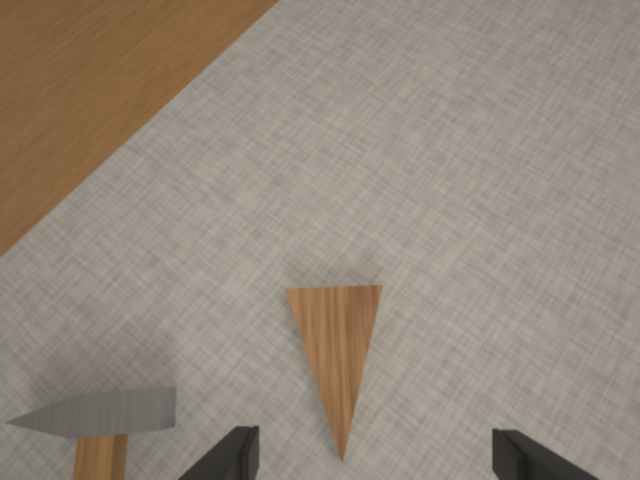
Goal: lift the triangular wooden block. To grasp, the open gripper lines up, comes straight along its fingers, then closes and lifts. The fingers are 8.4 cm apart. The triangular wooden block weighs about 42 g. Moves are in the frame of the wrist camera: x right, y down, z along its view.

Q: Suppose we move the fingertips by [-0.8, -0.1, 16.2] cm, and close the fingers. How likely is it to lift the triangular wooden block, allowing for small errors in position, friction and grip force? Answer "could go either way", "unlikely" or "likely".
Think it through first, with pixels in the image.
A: Open fingertips: [280, 335] and [389, 336]
Their height above the table: 1.0 cm
Way in: clear.
The fingers overlap it by 0.8 cm from their tips.
Width at the pads: 5.7 cm
Once gripped, the pads press on it about 15° from head-on.
Weight: about 42 g
Center of mass: [336, 341]
The pads can hold that.
Answer: likely

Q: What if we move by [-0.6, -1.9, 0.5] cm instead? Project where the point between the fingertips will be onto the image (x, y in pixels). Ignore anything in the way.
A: [356, 390]

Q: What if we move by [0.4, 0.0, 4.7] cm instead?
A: [370, 396]

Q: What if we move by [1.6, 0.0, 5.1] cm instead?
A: [393, 393]
